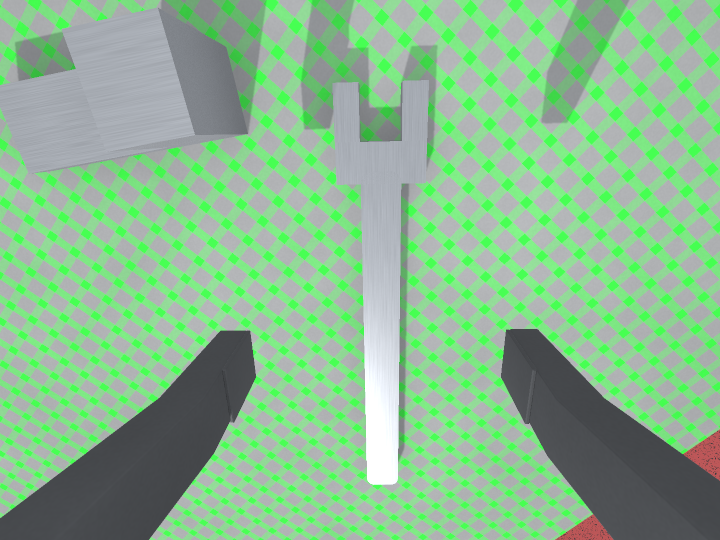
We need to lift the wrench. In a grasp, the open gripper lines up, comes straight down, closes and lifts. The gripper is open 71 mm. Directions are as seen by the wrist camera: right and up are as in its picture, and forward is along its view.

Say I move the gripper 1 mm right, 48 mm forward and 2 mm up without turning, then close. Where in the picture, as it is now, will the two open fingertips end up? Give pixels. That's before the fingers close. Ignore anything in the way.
[286, 324] and [461, 323]

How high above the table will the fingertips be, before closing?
5 mm

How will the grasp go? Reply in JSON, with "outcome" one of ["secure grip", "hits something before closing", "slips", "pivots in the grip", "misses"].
{"outcome": "secure grip"}

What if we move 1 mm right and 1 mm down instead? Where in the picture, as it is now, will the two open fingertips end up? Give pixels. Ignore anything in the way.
[255, 355] and [504, 355]

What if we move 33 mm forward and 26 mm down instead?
[277, 405] and [470, 406]

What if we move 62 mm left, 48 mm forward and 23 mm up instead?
[132, 272] and [305, 271]

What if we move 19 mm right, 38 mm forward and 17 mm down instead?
[328, 376] and [515, 376]

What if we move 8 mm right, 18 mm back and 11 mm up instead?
[264, 326] and [562, 325]

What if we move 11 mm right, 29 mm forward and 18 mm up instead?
[304, 287] and [502, 285]

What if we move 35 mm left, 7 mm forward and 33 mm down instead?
[146, 455] and [378, 457]

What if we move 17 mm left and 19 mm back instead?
[161, 371] and [460, 370]
